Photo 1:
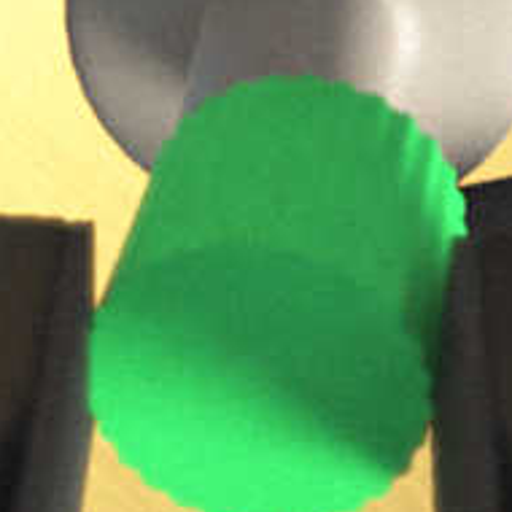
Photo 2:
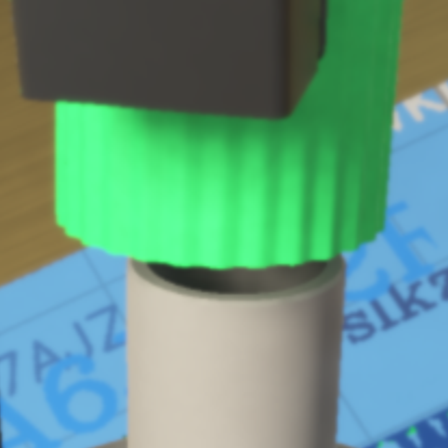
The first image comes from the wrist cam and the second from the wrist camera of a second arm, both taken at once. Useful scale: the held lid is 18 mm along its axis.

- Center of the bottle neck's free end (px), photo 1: (274, 177)
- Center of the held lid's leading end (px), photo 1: (303, 216)
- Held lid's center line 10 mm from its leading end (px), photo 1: (276, 310)
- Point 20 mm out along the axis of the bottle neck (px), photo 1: (241, 370)
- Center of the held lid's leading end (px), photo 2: (220, 216)
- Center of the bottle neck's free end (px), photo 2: (236, 259)
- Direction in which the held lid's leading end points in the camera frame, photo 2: [0.00, 0.90, 0.44]
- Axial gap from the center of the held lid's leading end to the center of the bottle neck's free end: 3.4 mm
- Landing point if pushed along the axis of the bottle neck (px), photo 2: (219, 270)
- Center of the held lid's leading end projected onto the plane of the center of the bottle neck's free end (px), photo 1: (308, 187)
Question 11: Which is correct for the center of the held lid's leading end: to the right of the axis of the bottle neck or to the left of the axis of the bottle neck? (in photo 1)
Right
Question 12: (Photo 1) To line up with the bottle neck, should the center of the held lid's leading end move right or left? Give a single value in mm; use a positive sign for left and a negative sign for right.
2.1
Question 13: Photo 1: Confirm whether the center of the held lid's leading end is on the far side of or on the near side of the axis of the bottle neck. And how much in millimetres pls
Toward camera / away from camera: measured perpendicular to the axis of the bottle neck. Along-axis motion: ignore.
0.3 mm to the far side
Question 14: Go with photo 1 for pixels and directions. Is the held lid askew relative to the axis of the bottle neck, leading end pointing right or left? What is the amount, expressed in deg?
4° right
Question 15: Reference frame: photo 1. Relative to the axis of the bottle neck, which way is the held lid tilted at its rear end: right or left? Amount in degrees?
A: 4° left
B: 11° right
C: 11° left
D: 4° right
A
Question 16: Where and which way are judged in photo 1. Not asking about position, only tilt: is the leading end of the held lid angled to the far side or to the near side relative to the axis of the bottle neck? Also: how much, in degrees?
0°
